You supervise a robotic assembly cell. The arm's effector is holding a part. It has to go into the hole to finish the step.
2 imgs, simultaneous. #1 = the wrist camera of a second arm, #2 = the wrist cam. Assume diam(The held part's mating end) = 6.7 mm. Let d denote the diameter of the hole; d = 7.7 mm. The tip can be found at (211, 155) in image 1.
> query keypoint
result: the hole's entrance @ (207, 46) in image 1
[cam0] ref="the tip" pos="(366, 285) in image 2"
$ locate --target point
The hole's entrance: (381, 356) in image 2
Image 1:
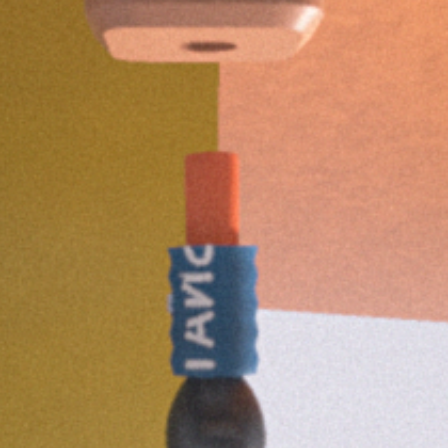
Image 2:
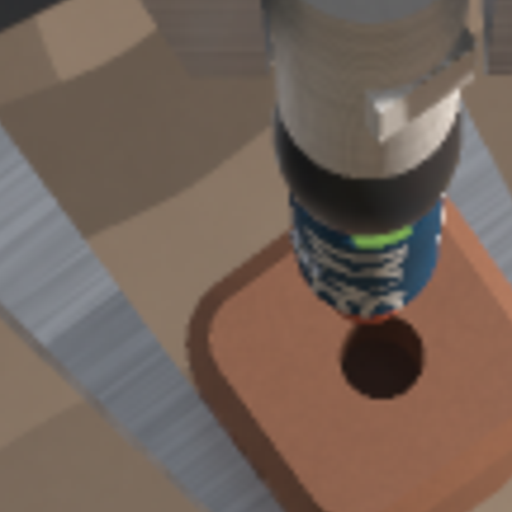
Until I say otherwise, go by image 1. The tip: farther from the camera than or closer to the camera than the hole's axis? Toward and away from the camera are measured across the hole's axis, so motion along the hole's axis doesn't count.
Closer
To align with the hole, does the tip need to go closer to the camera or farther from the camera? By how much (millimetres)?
3.5 mm farther
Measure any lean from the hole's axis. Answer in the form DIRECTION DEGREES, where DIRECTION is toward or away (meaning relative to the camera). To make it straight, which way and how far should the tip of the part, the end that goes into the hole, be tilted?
toward 3
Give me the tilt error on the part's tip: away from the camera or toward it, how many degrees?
Away from the camera, 3°
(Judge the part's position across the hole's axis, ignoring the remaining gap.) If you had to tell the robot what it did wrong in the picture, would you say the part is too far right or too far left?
I'd say it's too far right.
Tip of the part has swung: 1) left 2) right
1
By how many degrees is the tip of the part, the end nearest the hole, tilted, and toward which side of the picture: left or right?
2° to the left
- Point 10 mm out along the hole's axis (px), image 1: (206, 128)
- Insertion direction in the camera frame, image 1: [0.01, -0.99, -0.17]
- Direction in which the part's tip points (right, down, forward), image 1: [-0.02, -0.99, -0.11]
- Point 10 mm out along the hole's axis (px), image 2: (384, 333)
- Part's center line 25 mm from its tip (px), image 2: (367, 184)
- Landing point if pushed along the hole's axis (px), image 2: (363, 320)
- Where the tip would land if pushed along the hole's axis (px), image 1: (212, 41)
